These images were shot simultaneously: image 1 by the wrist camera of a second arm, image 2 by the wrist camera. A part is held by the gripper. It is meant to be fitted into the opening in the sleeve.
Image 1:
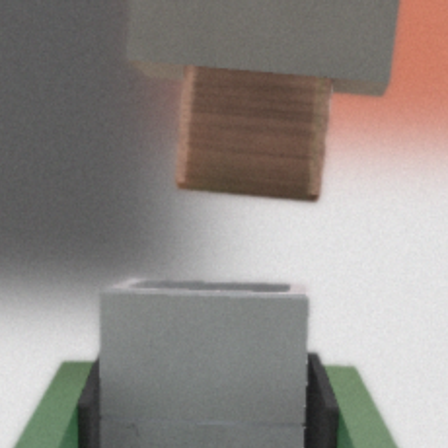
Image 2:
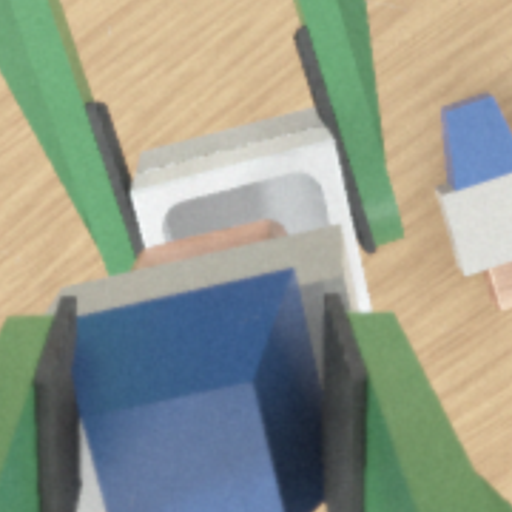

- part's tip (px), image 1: [249, 197]
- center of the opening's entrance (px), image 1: [212, 285]
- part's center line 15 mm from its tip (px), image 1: [264, 44]
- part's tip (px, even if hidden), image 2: [225, 306]
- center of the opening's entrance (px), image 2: [255, 266]
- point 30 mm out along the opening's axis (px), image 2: [265, 333]
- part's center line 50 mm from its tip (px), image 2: [187, 469]
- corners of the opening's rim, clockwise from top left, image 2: [156, 207], [317, 165], [353, 324], [196, 363]
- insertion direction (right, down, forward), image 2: [0.03, -0.33, 0.95]
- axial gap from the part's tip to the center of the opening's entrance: 9.1 mm
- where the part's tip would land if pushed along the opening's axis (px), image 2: [224, 287]
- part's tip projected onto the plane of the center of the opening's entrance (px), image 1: [247, 285]
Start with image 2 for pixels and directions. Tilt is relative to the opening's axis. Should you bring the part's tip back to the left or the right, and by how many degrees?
The left, 4°
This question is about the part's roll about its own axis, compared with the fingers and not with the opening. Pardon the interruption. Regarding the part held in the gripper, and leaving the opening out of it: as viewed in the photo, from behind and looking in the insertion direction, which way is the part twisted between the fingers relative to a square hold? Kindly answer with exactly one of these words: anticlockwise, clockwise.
anticlockwise
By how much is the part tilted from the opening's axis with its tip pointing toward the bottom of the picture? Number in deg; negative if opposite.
-1
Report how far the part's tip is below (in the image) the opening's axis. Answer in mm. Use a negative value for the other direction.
2.1
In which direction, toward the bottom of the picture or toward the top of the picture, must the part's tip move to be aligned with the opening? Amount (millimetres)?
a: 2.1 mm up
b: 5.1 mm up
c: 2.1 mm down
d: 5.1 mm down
a
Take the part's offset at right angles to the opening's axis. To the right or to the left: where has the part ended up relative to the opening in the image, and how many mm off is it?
To the left, 3.1 mm
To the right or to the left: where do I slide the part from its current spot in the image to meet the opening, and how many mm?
To the right, 3.1 mm
